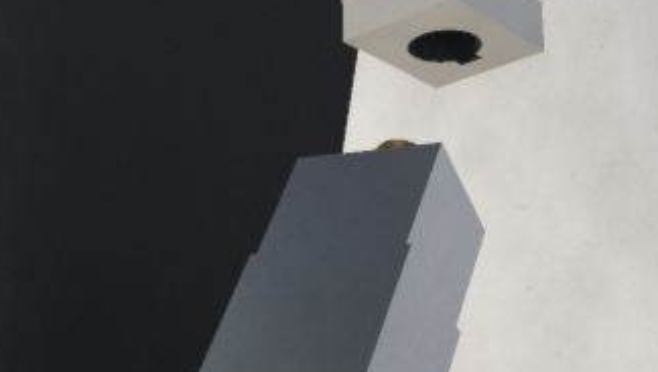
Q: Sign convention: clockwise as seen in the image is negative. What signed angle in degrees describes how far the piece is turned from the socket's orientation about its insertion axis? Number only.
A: -12.5

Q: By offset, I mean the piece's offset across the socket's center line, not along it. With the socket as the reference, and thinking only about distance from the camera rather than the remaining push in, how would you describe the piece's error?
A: Further from the camera than the target

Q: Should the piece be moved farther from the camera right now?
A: No

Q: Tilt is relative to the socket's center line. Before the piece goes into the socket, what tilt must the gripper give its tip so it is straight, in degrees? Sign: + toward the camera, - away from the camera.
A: +23.1°

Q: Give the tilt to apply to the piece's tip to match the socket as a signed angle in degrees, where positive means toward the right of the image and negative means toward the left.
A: -15.8°

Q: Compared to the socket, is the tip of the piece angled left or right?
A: Right.

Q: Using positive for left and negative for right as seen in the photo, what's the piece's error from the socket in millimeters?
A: +6 mm

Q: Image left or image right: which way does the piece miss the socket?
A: Image left

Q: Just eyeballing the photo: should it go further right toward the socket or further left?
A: It should go further right.
